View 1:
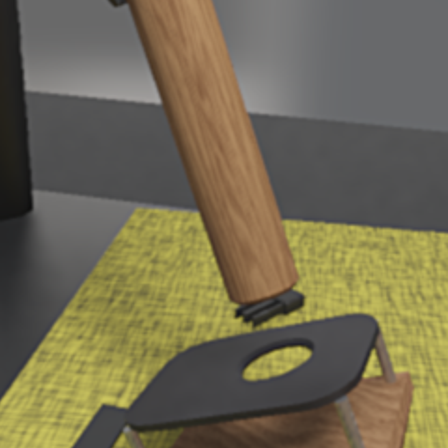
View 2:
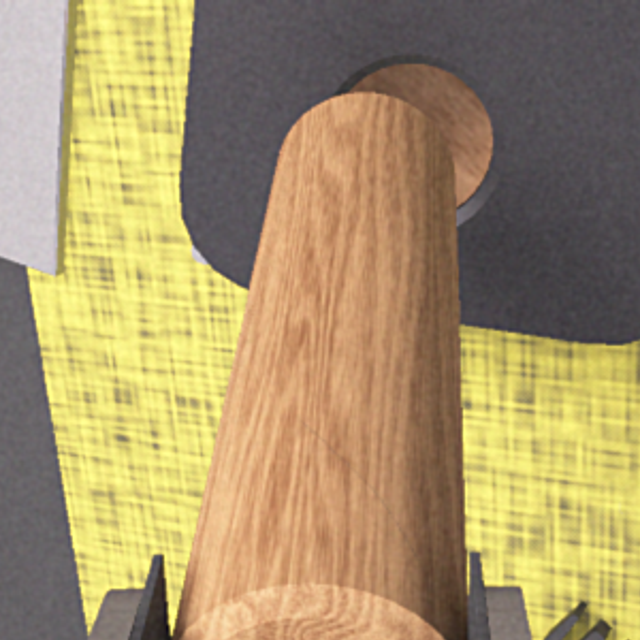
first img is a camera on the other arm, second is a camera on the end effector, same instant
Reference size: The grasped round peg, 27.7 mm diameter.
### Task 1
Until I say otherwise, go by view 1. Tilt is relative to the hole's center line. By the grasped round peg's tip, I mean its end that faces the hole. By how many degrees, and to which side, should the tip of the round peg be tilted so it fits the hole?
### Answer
2° to the right

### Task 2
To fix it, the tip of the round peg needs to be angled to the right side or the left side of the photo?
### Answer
It needs to be angled to the right side.

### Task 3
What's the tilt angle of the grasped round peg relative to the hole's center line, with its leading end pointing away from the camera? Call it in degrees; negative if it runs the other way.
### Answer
-3

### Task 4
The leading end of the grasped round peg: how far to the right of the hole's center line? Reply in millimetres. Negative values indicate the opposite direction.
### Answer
5.3

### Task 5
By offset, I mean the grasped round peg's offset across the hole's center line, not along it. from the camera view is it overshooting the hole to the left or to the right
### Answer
to the right

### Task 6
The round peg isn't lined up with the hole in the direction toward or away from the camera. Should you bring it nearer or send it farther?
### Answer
Farther

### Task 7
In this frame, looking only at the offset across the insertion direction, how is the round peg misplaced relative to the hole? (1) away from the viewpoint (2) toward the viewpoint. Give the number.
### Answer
2
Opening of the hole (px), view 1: (274, 358)
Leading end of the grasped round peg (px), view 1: (265, 292)
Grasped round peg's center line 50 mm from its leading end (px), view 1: (223, 164)
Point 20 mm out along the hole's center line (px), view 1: (257, 312)
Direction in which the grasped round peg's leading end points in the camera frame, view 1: [0.31, 0.93, 0.22]
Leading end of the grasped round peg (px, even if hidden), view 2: (366, 175)
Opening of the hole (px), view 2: (411, 149)
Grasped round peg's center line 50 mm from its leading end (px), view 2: (351, 328)
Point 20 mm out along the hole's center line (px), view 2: (411, 188)
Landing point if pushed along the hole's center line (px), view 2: (370, 119)
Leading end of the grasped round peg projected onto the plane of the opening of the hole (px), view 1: (289, 360)

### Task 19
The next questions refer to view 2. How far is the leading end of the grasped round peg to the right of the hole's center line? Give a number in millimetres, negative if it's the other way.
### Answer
-7.2

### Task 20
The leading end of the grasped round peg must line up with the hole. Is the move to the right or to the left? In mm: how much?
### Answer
Right, 7.2 mm
